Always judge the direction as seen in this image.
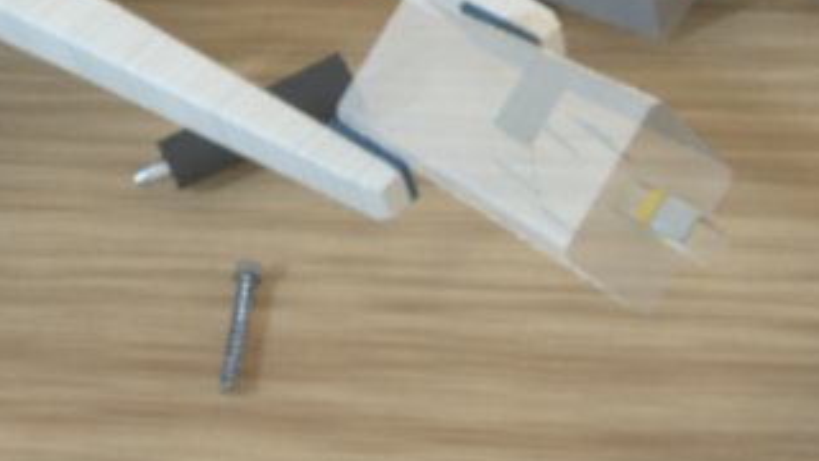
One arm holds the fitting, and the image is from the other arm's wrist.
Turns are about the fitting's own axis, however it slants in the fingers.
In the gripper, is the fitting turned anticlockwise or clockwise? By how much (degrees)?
Anticlockwise, 24.0°

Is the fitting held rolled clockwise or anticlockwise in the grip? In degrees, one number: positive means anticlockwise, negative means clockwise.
24.0
